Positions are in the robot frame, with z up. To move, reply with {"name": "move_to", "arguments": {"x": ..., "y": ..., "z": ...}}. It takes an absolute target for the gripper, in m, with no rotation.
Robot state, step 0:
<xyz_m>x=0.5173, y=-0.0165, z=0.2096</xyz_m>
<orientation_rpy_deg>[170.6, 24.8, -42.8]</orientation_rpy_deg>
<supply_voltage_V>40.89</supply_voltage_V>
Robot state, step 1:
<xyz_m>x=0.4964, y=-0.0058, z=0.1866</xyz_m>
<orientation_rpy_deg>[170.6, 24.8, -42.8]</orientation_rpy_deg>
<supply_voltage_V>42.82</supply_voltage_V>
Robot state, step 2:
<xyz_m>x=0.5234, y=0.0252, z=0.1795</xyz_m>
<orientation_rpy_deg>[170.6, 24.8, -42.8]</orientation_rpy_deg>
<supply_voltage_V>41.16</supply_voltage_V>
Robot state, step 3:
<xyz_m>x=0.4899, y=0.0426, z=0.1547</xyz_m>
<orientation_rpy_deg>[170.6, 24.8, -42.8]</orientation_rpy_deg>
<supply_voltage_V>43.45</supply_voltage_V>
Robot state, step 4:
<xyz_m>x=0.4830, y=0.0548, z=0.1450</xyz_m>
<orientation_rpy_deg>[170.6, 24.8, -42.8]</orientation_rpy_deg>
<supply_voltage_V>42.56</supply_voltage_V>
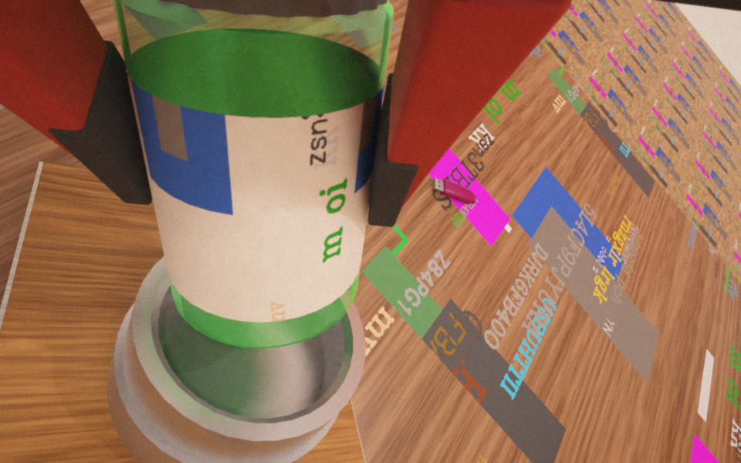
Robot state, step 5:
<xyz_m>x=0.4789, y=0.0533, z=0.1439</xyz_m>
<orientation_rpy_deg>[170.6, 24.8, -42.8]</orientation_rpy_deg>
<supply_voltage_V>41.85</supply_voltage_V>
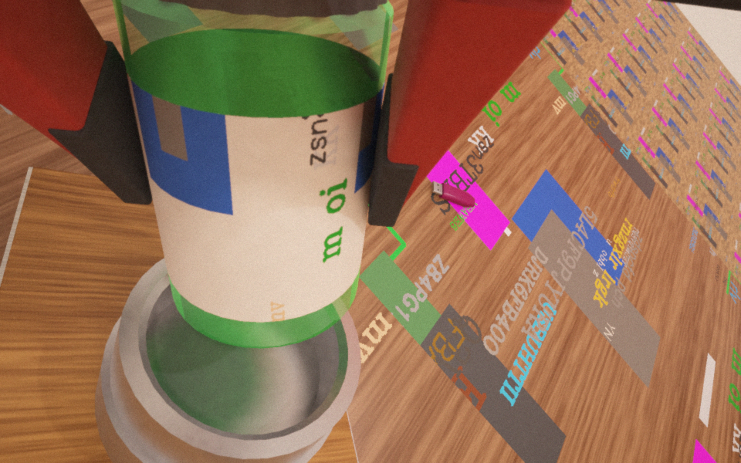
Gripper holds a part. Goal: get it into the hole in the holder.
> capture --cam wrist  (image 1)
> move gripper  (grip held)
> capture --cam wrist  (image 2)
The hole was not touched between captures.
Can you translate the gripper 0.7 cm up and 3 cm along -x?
{"name": "move_to", "arguments": {"x": 0.4489, "y": 0.0533, "z": 0.1509}}
